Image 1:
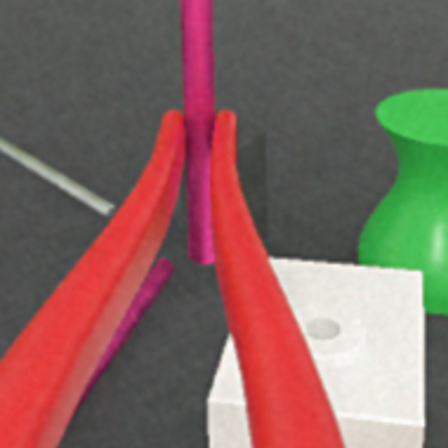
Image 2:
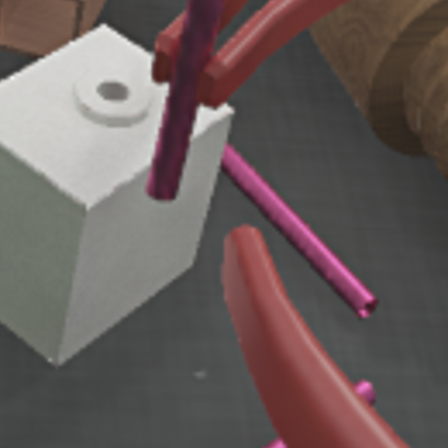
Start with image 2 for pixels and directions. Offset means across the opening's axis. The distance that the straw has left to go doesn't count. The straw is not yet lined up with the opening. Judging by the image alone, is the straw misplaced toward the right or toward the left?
Toward the right
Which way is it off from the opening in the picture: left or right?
Right
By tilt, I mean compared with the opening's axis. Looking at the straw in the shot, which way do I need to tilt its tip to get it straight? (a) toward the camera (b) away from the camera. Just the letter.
b
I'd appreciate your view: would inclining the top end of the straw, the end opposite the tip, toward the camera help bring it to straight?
Yes
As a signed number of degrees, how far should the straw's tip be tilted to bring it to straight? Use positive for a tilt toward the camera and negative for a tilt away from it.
-2°
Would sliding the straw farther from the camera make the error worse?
No
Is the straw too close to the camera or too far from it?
Too close
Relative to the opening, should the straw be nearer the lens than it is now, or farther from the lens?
Farther
